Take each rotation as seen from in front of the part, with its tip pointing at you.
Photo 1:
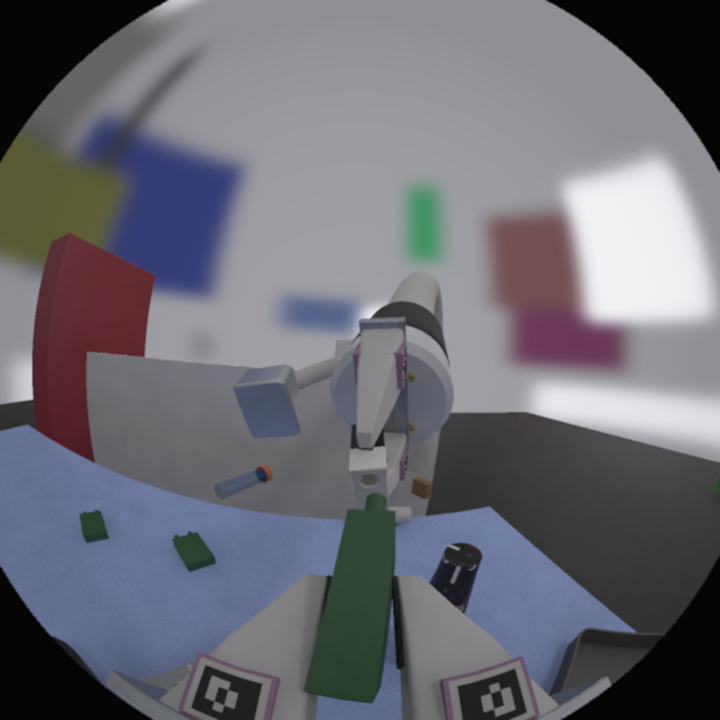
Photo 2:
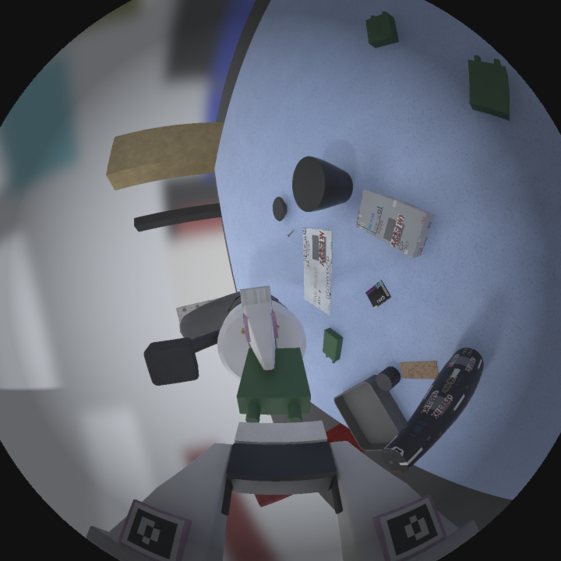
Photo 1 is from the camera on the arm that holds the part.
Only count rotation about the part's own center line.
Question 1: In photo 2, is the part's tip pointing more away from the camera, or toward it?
Toward

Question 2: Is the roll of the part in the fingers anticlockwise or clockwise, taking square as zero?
Clockwise
